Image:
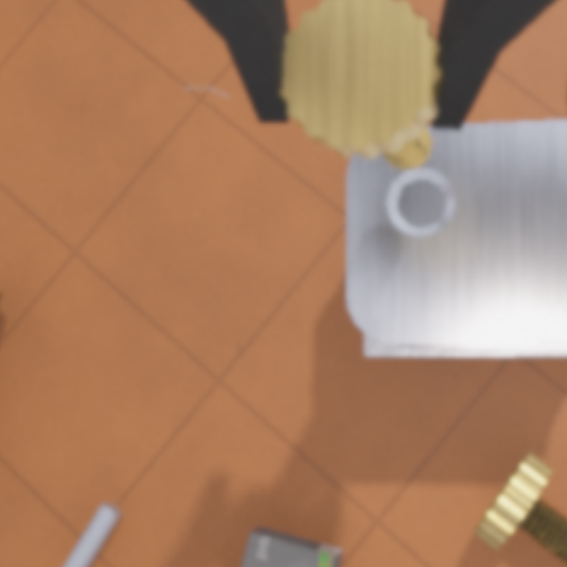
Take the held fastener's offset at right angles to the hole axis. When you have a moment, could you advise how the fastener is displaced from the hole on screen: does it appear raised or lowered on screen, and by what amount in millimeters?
Raised, 6.7 mm
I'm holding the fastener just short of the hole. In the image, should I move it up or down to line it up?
down
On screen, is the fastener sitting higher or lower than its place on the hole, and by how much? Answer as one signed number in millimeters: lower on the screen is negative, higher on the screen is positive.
+6.7 mm
